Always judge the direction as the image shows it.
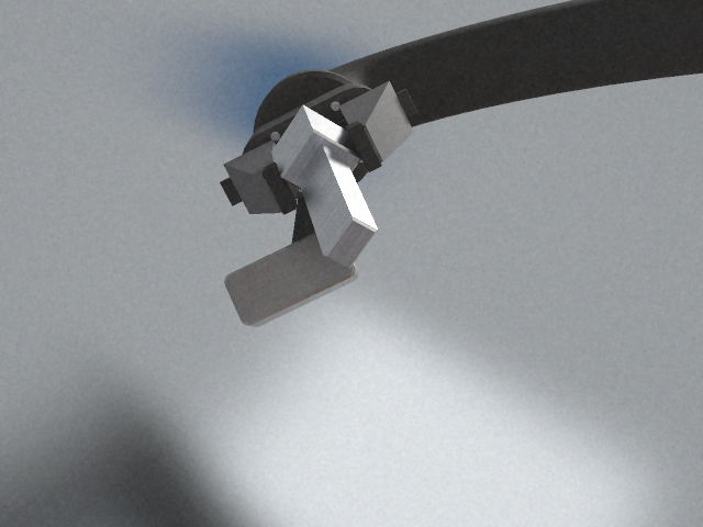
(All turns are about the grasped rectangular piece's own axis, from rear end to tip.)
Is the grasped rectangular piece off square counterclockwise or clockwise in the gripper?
counterclockwise
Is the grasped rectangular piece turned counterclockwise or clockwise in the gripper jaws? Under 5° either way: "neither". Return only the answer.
counterclockwise
